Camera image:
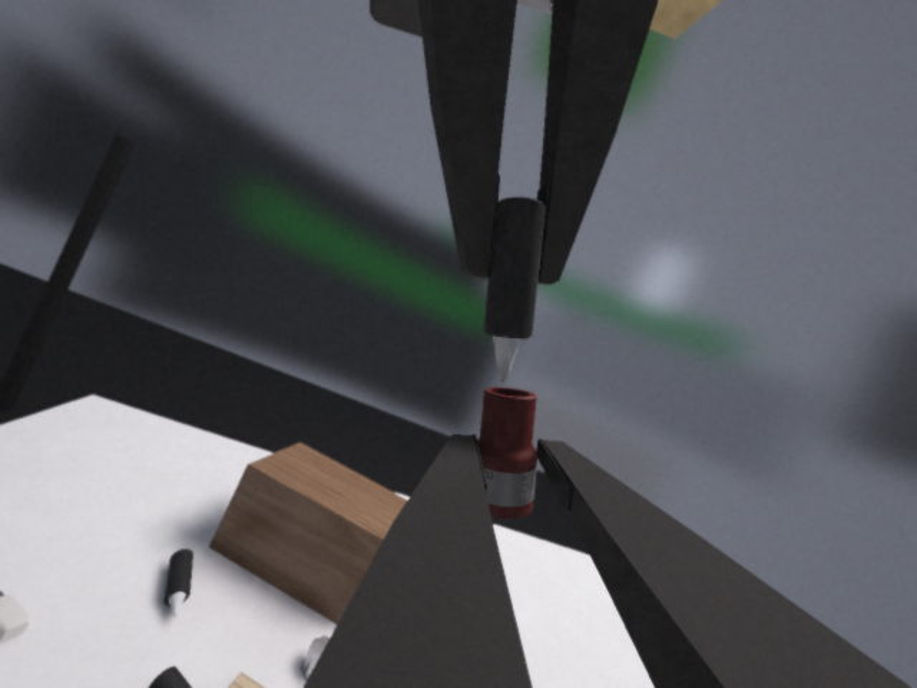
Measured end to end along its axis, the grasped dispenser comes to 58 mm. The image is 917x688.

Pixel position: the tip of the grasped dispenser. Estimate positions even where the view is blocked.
(502, 381)
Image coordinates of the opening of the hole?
(510, 392)
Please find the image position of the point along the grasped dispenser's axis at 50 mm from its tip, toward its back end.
(517, 230)
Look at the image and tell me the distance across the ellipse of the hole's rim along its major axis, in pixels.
39 px
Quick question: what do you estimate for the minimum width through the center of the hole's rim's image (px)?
7 px
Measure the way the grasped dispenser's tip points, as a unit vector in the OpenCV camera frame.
[-0.08, 0.99, 0.11]
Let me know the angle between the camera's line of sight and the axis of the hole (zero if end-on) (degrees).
80 deg
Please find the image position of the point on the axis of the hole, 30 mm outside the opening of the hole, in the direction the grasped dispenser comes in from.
(518, 306)
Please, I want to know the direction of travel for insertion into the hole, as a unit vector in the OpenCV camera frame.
[-0.08, 1.00, 0.05]
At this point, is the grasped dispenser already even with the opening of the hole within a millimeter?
no
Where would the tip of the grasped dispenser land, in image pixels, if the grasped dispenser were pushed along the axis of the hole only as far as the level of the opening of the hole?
(501, 393)
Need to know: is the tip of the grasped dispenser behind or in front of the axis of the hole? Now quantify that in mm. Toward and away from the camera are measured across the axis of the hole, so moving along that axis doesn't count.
Can't tell exactly from this view: probably between 14.0 mm in front and 1.0 mm in front. I'd look again from closer, or from another side.
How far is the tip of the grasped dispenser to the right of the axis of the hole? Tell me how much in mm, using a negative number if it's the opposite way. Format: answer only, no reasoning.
-2.7
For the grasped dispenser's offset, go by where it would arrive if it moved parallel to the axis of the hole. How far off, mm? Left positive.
2.7 mm
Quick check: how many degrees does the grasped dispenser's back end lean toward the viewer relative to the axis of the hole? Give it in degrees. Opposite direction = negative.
3
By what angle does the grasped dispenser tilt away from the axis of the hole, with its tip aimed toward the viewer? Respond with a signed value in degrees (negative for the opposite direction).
-3
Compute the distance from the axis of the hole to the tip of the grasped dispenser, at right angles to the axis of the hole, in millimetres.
4.7 mm
